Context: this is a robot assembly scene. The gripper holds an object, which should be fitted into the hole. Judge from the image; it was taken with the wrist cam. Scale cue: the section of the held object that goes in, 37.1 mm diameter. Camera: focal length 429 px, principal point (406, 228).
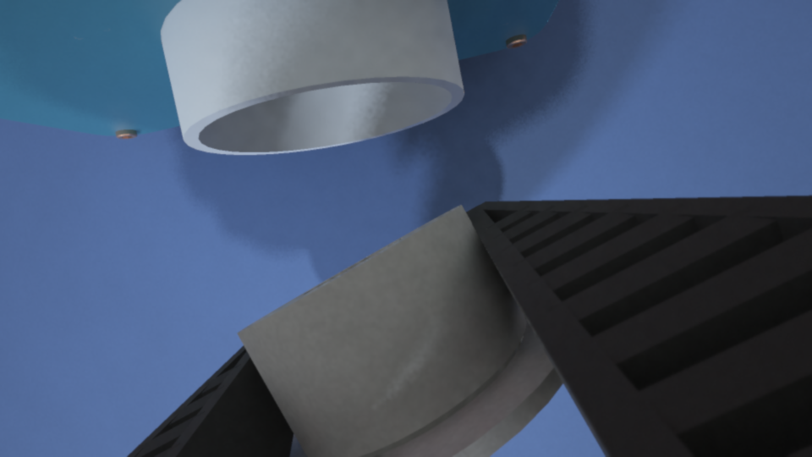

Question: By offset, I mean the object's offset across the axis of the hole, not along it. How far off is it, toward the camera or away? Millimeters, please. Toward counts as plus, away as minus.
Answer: +3.3 mm

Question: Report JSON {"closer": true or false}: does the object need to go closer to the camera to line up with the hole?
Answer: {"closer": false}

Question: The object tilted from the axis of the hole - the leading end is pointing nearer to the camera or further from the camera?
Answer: further

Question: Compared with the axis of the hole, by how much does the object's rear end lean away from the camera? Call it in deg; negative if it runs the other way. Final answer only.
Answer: -5

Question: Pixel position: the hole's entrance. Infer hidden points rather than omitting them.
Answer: (331, 124)

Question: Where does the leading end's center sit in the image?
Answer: (353, 265)

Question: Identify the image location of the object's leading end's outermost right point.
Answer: (457, 206)

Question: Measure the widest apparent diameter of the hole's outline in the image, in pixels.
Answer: 255 px

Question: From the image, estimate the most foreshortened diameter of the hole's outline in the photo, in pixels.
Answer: 57 px

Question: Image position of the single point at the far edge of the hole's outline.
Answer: (334, 144)

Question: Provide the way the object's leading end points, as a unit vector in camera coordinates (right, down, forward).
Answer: [-0.49, -0.87, 0.00]

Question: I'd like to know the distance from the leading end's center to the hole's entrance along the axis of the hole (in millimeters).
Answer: 22.1 mm

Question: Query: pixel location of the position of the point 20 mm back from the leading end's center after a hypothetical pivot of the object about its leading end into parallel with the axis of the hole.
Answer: (379, 392)

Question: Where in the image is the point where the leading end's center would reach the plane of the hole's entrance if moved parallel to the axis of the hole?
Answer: (324, 120)

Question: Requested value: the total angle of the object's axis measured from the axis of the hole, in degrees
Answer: 19°
